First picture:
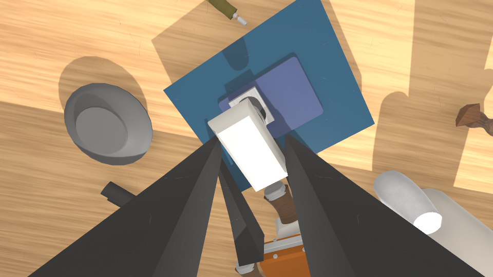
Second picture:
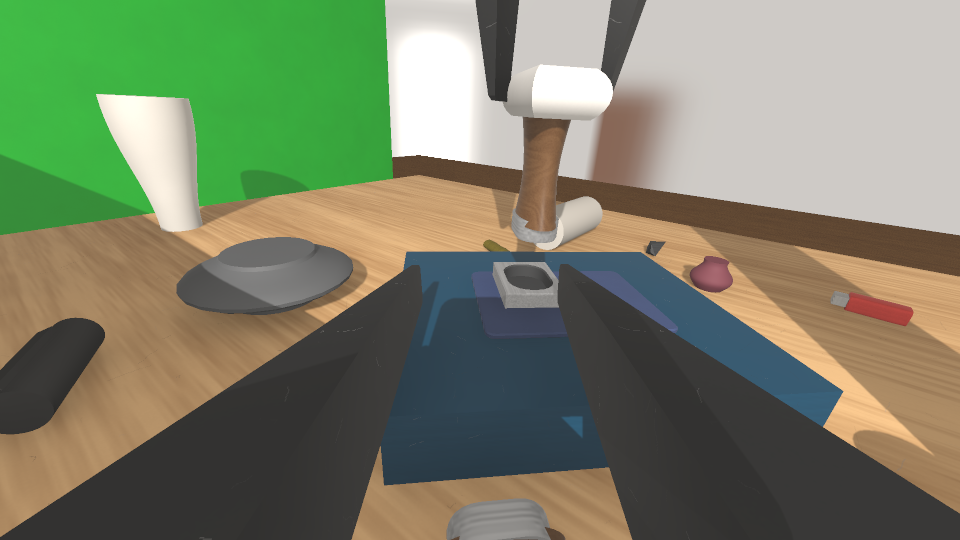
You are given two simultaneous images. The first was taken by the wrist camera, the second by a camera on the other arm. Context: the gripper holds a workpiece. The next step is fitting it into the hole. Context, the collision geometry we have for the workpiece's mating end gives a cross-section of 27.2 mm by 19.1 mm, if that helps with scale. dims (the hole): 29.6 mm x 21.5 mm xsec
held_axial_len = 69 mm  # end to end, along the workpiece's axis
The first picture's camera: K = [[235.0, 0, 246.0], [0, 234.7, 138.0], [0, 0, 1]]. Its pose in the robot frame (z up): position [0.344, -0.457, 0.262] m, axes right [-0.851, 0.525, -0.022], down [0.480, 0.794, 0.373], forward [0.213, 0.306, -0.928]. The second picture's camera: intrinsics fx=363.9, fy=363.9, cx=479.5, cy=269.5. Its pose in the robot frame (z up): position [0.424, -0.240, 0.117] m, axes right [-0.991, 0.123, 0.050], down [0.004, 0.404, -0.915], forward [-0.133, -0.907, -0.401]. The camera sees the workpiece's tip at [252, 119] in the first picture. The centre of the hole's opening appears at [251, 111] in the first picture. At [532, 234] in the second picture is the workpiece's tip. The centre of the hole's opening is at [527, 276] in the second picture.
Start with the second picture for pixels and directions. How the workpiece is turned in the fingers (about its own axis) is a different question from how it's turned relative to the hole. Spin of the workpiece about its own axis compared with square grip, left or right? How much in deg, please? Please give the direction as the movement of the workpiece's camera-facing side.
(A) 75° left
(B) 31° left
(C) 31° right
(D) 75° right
C
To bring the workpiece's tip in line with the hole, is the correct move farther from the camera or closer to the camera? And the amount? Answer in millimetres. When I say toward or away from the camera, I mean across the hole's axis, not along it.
0.7 mm farther
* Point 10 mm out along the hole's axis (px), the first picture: [251, 114]
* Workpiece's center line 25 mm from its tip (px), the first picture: [252, 129]
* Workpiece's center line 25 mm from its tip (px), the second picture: [538, 181]
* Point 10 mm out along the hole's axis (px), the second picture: [529, 258]
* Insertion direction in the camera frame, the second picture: [-0.05, 0.91, 0.40]
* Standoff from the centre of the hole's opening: 22.8 mm
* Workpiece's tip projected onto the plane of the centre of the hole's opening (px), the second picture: [527, 276]
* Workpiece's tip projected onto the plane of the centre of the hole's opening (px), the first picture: [252, 112]
